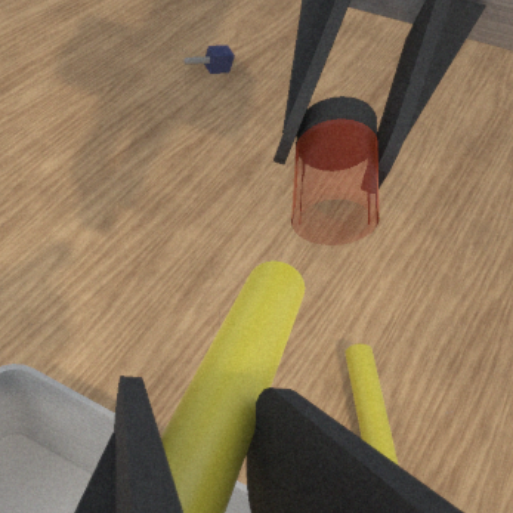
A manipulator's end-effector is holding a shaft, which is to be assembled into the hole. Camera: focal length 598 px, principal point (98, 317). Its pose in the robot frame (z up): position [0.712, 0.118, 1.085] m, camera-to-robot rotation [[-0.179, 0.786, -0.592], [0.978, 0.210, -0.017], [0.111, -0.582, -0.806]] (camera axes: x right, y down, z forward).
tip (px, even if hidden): (277, 283)
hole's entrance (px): (334, 220)
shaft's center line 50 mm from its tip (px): (224, 400)
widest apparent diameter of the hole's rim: 71 px
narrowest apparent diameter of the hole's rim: 41 px
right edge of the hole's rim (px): (370, 220)
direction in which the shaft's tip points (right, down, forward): [0.43, -0.48, 0.77]
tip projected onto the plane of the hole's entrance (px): (281, 212)
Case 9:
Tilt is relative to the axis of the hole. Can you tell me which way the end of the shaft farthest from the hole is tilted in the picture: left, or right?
Left
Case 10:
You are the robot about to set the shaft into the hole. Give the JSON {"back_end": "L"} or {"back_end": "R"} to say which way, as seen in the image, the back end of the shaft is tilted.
{"back_end": "L"}
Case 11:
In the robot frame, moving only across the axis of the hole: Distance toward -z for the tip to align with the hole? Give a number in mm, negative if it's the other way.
-1.2
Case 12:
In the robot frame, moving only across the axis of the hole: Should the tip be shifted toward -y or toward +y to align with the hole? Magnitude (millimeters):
+y, 13.8 mm
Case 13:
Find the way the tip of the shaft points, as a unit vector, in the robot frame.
[-0.91, 0.30, -0.29]
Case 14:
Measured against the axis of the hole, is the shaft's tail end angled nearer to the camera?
yes
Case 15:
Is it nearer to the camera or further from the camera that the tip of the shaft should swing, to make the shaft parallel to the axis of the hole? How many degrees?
nearer, 31°
